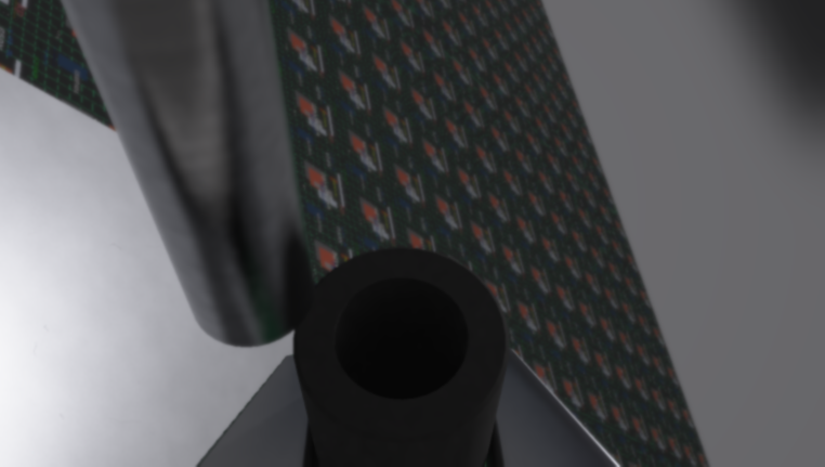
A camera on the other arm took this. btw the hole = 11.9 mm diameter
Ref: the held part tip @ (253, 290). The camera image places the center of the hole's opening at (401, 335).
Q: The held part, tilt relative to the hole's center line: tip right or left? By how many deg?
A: 0°

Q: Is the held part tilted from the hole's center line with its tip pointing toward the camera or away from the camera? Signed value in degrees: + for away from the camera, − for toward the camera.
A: 0
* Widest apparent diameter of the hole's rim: 134 px
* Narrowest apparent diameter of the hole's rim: 121 px
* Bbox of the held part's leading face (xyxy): [190, 239, 315, 347]
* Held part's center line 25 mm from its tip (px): (184, 51)
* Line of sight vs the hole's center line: 27°
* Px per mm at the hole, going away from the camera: 10.3
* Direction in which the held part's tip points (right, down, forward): [0.00, 0.58, 0.81]
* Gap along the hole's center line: 11.1 mm
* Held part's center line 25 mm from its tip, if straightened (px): (184, 51)
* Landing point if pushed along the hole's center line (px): (271, 355)
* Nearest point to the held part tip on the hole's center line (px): (400, 270)
